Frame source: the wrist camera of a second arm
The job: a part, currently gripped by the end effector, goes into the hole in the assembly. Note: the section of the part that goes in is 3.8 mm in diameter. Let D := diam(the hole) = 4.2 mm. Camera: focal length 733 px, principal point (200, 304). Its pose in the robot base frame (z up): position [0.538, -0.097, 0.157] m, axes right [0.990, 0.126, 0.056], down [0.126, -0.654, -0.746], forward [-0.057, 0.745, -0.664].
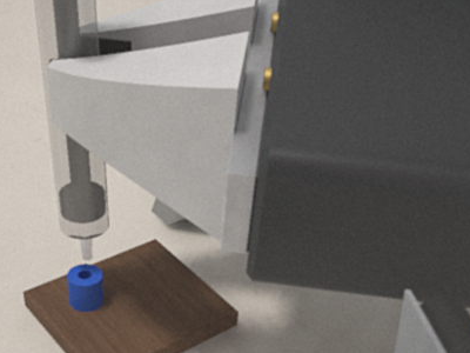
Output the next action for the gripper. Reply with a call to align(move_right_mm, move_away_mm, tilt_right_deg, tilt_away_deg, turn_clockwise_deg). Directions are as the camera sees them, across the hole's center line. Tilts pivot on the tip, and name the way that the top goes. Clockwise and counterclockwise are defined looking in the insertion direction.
align(-1.1, -7.9, 1, 0, 0)
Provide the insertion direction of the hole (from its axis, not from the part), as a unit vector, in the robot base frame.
[0.00, 0.00, -1.00]
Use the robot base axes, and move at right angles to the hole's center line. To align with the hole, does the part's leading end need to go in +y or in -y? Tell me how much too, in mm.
-y, 8.0 mm
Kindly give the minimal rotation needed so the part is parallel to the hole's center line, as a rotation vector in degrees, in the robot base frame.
[0, 1, 0]
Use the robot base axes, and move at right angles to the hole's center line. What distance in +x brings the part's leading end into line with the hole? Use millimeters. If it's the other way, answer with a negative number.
+1.1
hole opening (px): (84, 274)
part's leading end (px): (87, 257)
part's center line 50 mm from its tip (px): (74, 105)
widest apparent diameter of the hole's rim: 14 px
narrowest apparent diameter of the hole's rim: 9 px
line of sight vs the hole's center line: 51°
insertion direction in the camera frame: [-0.06, 0.75, 0.66]
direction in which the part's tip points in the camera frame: [-0.03, 0.75, 0.66]
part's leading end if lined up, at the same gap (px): (84, 274)
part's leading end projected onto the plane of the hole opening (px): (87, 258)
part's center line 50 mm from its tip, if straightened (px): (78, 105)
